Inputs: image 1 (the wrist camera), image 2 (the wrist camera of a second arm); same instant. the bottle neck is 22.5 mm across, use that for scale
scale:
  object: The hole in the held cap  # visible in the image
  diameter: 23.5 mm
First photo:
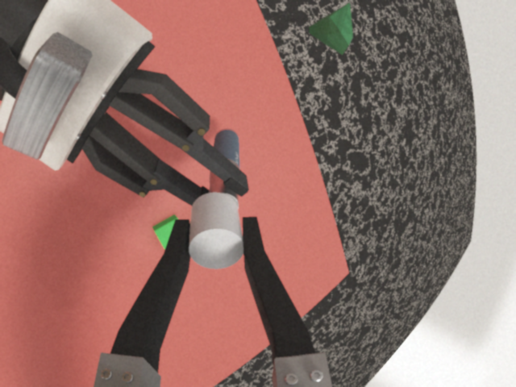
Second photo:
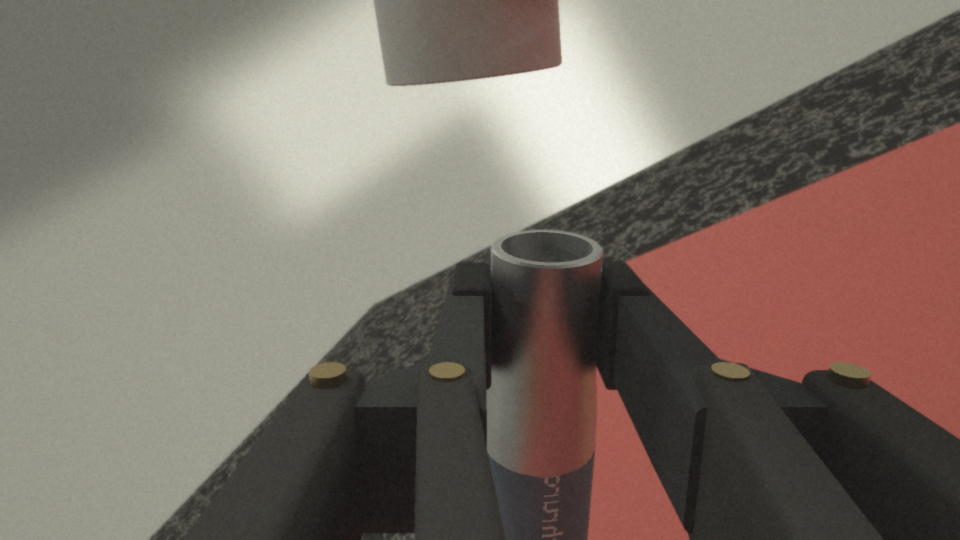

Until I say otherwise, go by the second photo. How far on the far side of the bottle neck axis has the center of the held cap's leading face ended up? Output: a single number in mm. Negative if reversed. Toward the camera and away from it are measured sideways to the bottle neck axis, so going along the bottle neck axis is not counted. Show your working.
The second photo: leading end at (473, 74), bottle neck at (546, 246)
The first photo: leading end at (214, 212), bottle neck at (223, 206)
Let g be the gap along the axis, d the offset away from the second photo's camera, and s the offset to the right in the second photo
s ≈ -13.3 mm
In the second photo it looks 25.8 mm out along the axis: 0.94 g + 0.33 d + 0.02 s = 25.8
In the first photo it looks -4.7 mm across the axis (right is positive): 0.71 d - 0.7 s = -4.7
Solving: g = 34.7 mm, d = -19.7 mm
So: -19.7
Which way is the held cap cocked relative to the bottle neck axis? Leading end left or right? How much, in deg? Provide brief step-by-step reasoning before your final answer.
Leading end at (473, 74)
10 mm back along its center line: (466, 3)
If it were straight, that would be at (473, 3)
The difference has a component of 7.5 px left
At about 6.78 px/mm, that's 7.5 / 6.78 = 1.1 mm
Its back end leans asin(1.1 / 10) = 6° that way, so its leading end points right
So: 6° right
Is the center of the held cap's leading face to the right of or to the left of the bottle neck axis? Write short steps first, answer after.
Leading end at (473, 74), bottle neck at (546, 246)
Gap along the axis ≈ 34.4 mm
Pushed straight on, it lands at (474, 281)
Its miss has a component of 71.0 px left
Scale that way ≈ 5.34 px/mm
Offset = 71.0 / 5.34 = 13.3 mm
So: left
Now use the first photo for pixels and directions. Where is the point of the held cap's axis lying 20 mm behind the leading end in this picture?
(215, 235)
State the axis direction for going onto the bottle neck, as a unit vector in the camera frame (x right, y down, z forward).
[-0.07, -0.59, 0.80]
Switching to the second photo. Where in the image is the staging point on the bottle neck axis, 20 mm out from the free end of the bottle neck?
(550, 147)
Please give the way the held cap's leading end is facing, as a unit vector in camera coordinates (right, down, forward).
[0.11, 0.93, 0.34]
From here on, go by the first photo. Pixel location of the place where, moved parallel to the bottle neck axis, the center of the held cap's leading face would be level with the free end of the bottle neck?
(217, 178)
